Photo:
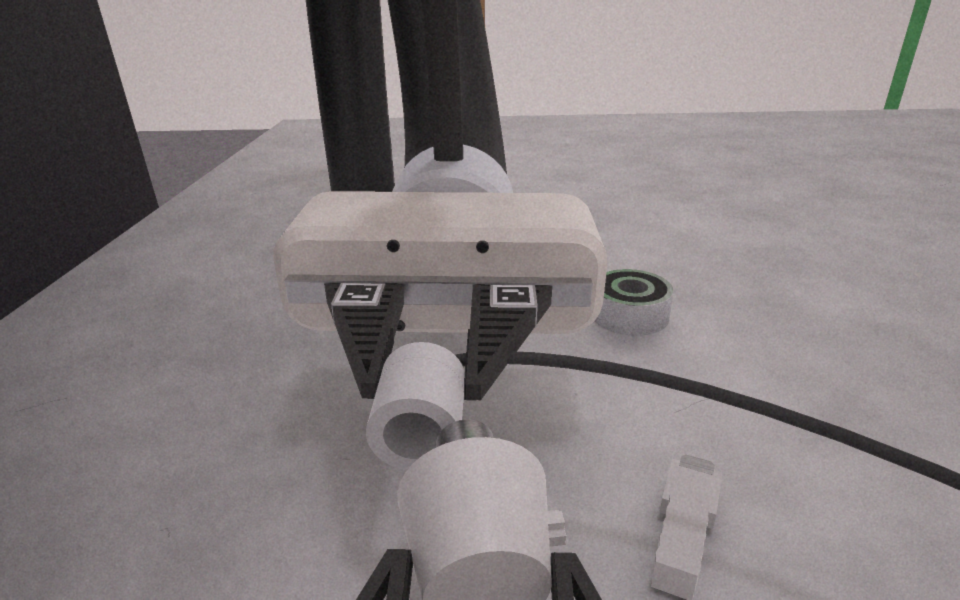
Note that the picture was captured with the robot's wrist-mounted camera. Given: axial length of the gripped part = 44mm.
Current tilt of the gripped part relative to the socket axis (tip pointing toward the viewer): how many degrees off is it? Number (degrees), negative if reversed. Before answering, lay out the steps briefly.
Tip at (464, 440)
30 mm back along its center line: (479, 535)
If it were straight, that would be at (458, 532)
The difference has a component of 2.2 px away from the viewer
At about 3.09 px/mm, that's 2.2 / 3.09 = 0.7 mm
Its rear end leans asin(0.7 / 30) = 1° that way, so its tip points toward the viewer
Answer: +1

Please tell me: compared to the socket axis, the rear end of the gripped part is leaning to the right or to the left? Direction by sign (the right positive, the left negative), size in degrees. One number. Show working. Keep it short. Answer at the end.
Tip at (464, 440)
30 mm back along its center line: (479, 535)
If it were straight, that would be at (458, 532)
The difference has a component of 21.1 px to the right
At about 4.47 px/mm, that's 21.1 / 4.47 = 4.7 mm
Its rear end leans asin(4.7 / 30) = 9° that way, so its tip points to the left
Answer: +9

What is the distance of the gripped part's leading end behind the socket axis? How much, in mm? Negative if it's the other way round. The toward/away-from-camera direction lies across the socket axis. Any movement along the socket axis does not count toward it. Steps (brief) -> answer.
Tip at (464, 440), socket at (413, 436)
Gap along the axis ≈ 1.5 mm
Pushed straight in, it lands at (464, 436)
Its miss has a component of 6.0 px toward the viewer
Scale that way ≈ 2.84 px/mm
Offset = 6.0 / 2.84 = 2.1 mm
Answer: -2.1

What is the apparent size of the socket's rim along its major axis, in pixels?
61

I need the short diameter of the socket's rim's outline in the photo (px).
46

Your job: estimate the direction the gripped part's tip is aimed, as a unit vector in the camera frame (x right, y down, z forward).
[-0.13, -0.51, 0.85]

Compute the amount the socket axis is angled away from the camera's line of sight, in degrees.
42
